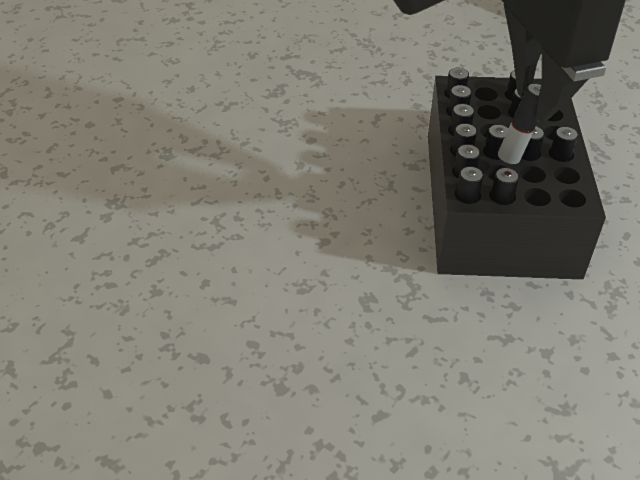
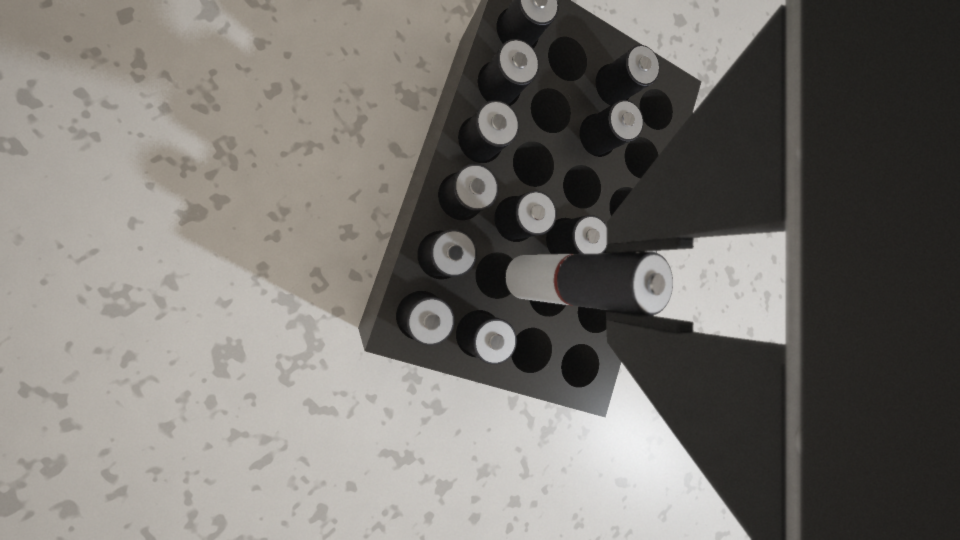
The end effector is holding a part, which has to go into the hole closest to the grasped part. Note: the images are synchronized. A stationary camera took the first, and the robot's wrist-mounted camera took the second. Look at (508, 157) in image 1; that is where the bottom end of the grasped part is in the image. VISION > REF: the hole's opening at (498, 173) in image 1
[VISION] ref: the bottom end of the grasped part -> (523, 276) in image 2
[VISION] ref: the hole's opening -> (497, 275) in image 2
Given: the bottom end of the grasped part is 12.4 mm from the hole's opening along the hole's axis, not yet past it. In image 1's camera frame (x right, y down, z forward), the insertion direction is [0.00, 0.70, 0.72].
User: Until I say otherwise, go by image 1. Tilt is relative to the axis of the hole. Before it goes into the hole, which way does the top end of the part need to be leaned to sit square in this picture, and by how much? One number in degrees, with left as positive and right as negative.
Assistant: 10°

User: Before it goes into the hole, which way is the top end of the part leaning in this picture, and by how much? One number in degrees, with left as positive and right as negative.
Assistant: -10°

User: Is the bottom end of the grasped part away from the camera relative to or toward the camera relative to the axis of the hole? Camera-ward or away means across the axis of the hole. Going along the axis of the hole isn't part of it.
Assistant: away

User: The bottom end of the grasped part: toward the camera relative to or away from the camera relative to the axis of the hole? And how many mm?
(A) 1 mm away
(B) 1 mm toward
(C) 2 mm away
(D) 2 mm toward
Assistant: C

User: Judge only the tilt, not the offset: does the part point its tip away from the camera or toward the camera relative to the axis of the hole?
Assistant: toward

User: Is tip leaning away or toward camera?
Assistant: toward
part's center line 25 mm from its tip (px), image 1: (523, 124)
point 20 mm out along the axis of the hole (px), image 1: (504, 148)
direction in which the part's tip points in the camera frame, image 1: [-0.19, 0.71, 0.68]
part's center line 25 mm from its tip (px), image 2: (576, 279)
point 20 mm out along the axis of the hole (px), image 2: (520, 276)
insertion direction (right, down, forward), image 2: [-0.31, 0.00, 0.95]
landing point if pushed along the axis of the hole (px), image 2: (509, 276)
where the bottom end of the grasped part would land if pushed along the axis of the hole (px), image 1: (505, 172)
